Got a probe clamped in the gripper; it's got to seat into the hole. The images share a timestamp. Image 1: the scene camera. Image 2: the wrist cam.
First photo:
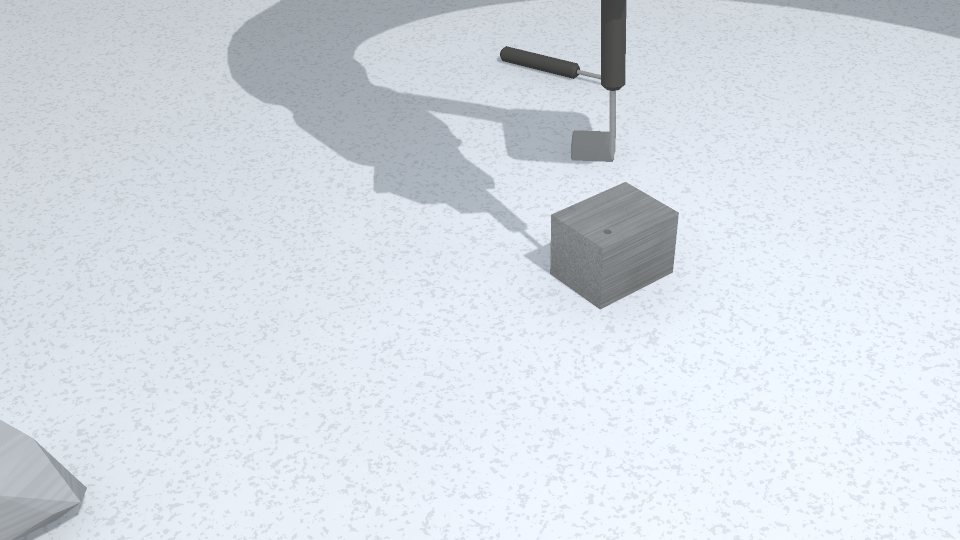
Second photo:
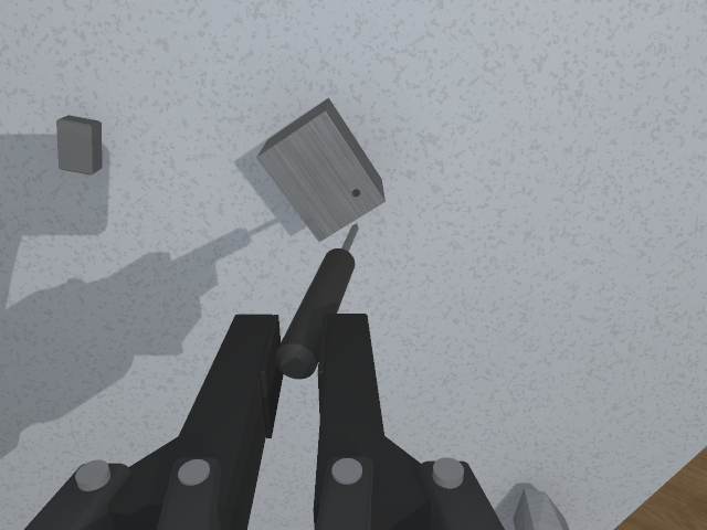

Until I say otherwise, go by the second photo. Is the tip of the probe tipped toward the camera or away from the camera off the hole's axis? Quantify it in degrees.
0 degrees
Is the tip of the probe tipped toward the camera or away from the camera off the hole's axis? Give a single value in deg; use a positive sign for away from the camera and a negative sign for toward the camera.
0
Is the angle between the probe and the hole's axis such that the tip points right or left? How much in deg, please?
right, 10 degrees
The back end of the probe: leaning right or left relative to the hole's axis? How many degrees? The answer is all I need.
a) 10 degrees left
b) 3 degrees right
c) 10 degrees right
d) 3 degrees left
a
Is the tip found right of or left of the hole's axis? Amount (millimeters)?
0.0 mm
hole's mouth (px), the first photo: (607, 231)
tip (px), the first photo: (612, 159)
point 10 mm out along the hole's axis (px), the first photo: (608, 212)
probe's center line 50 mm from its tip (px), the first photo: (613, 39)
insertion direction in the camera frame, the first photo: [0.03, 0.82, 0.58]
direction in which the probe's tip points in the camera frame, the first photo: [0.05, 0.90, 0.43]
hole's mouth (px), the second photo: (356, 193)
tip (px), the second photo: (356, 223)
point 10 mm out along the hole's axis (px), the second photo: (356, 200)
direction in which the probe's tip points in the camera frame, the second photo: [0.17, -0.45, 0.88]
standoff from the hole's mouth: 35.8 mm
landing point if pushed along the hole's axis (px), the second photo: (356, 192)
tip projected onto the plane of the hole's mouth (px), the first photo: (608, 231)
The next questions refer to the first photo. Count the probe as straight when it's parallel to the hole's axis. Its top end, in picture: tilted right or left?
left
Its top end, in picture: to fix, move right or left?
right
